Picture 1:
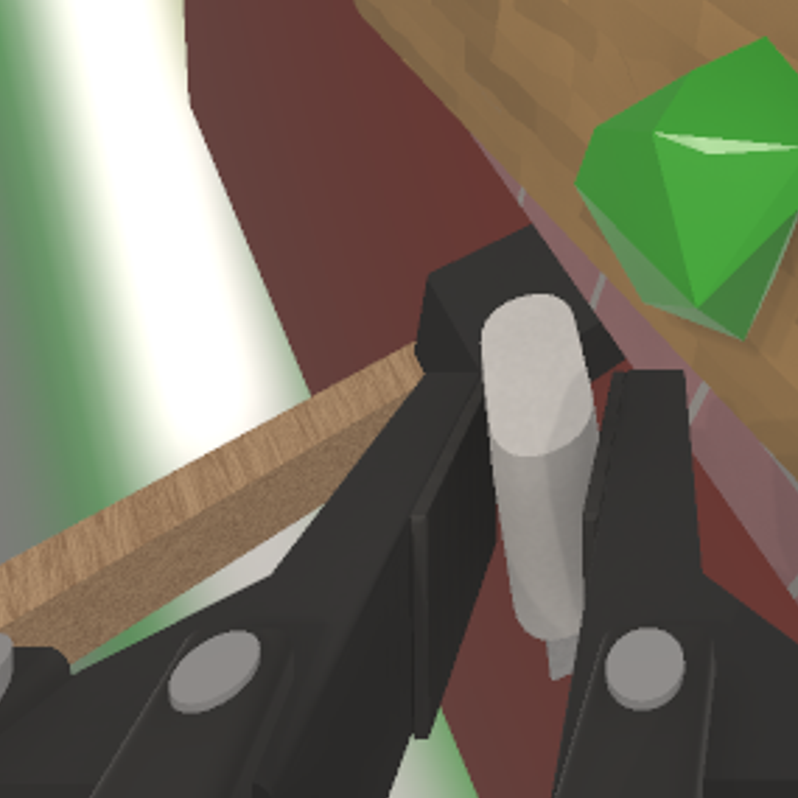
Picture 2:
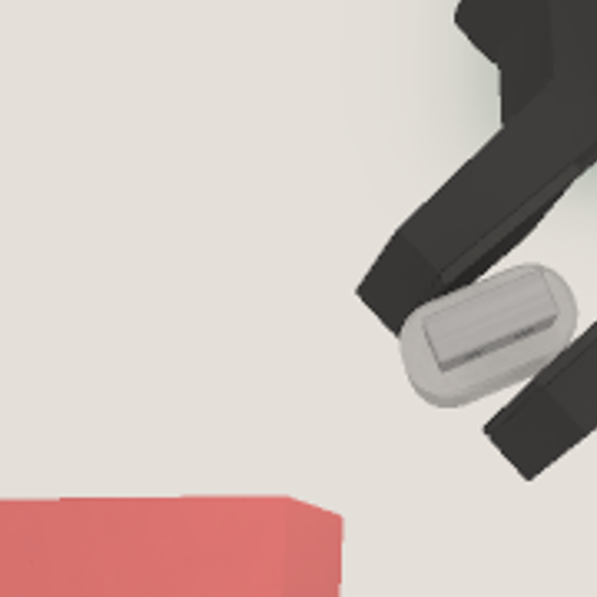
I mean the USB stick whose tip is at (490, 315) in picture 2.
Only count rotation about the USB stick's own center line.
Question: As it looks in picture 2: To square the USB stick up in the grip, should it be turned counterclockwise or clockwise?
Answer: Counterclockwise
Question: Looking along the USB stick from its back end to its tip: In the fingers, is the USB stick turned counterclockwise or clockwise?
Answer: Counterclockwise
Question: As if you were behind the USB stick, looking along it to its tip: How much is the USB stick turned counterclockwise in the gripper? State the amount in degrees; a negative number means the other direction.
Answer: +19
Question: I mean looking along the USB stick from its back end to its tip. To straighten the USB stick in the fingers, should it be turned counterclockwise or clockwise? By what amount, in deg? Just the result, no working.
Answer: Clockwise, 19 deg
